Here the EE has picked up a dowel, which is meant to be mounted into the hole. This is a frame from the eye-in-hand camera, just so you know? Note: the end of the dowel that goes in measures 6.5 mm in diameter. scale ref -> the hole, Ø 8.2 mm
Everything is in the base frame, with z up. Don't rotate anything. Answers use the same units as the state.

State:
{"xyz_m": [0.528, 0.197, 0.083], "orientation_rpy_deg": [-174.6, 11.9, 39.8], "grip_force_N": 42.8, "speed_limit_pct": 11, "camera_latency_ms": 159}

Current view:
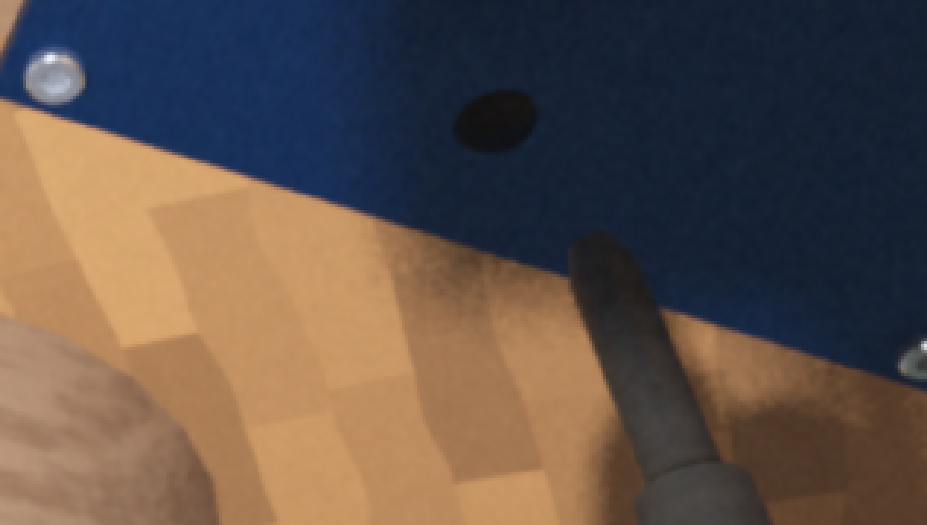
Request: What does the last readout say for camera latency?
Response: 159 ms

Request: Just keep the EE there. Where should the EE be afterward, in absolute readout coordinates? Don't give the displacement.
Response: [0.528, 0.197, 0.083]
